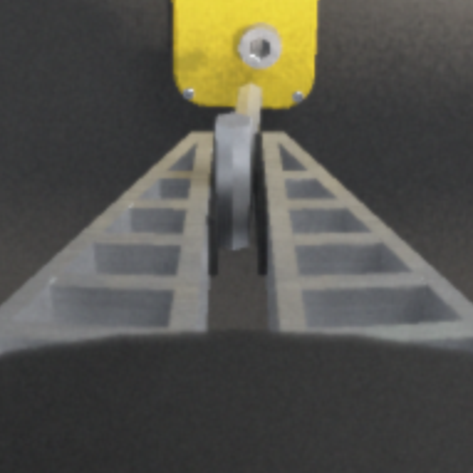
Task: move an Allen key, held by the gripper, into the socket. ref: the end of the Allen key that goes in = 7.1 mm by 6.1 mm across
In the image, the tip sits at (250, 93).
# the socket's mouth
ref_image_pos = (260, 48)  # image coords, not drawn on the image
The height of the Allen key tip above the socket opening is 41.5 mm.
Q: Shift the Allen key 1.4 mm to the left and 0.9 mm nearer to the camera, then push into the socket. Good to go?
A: Not yet. That move goes the wrong way. Swing the Allen key's back end 2.9° nearer to the camera, pivoting on its tip. Move the Allen key 1.4 mm to the right and 0.9 mm nearer to the camera. Then slide it straight in.

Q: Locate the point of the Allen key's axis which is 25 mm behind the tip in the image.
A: (245, 133)

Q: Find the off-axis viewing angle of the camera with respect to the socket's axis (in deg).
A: 16.8

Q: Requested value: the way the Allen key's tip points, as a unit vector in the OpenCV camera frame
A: [0.07, -0.38, 0.92]

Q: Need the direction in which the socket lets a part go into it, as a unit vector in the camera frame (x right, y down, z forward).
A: [0.06, -0.33, 0.94]

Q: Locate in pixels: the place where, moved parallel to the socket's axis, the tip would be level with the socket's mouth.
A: (255, 50)

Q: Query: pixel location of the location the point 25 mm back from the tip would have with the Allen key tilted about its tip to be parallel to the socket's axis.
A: (246, 129)
